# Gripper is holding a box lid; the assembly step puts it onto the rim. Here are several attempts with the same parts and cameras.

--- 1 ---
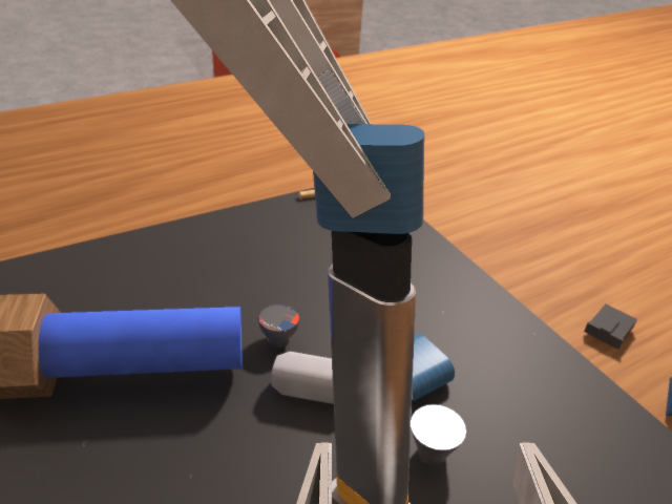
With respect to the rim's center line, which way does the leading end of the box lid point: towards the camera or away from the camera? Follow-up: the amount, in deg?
Away, 1°
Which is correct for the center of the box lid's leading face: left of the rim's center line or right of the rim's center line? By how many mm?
Left, 0.1 mm
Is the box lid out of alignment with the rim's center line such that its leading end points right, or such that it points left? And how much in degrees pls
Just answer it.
Right, 2°
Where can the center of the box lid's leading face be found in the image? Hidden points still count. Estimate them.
(369,220)
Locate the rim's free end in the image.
(370,228)
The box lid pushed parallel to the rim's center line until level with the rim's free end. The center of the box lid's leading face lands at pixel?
(369,228)
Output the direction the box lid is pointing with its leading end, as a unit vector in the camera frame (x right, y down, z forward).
[0.06, 0.85, 0.53]

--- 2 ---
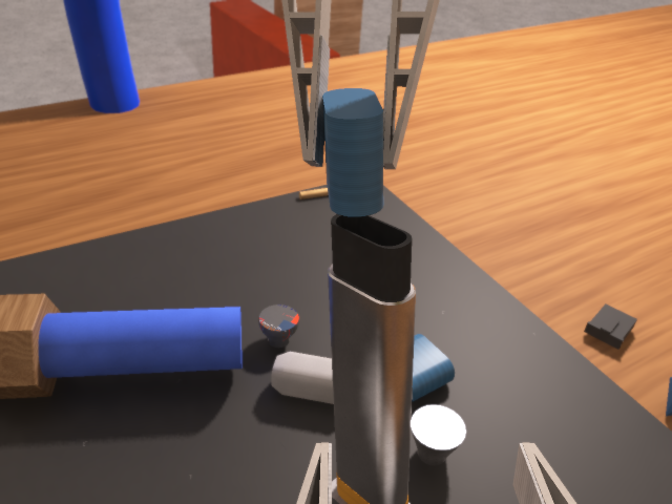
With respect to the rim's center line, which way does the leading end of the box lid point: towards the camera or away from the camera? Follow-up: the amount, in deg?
Towards, 3°
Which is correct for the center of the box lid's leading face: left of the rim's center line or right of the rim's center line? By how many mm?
Left, 4.8 mm
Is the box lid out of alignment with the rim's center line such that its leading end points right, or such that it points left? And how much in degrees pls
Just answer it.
0°
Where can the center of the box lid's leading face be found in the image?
(354,194)
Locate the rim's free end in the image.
(370,228)
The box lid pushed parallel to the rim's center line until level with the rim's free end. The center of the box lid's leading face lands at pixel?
(354,227)
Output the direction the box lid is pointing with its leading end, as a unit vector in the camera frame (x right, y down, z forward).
[0.04, 0.88, 0.47]

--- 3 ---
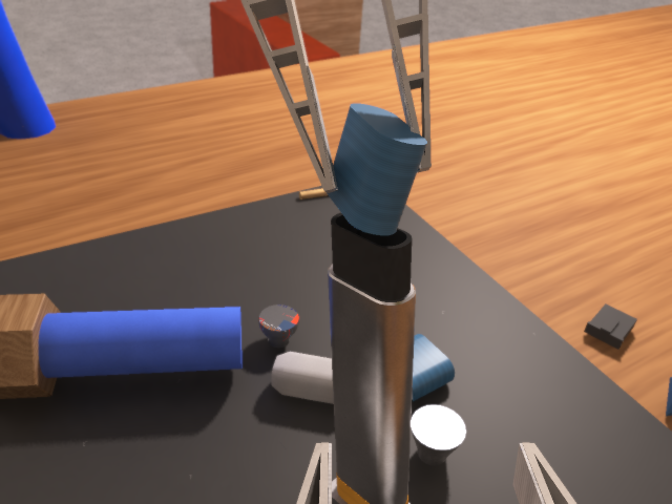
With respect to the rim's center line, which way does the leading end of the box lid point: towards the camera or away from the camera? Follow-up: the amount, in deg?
Towards, 5°
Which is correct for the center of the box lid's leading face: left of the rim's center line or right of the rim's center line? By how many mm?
Left, 3.2 mm
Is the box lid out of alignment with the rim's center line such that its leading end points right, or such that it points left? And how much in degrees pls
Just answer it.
Left, 17°
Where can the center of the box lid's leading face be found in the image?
(359,210)
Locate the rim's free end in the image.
(370,228)
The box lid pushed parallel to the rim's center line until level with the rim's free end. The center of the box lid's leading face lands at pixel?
(359,227)
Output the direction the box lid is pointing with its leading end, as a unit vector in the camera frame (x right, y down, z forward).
[-0.27, 0.86, 0.43]

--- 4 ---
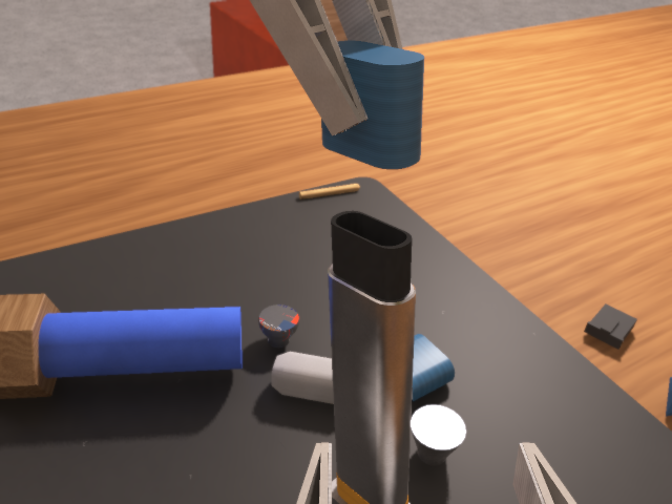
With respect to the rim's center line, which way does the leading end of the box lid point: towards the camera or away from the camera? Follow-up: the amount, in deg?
0°
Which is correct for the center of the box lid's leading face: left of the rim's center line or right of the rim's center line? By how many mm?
0.0 mm
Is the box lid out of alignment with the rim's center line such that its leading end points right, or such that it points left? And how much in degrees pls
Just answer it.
0°
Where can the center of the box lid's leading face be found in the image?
(369,150)
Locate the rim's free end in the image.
(370,228)
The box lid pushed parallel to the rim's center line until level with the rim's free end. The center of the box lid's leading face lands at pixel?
(370,228)
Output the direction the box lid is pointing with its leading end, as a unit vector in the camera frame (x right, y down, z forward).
[0.03, 0.86, 0.51]
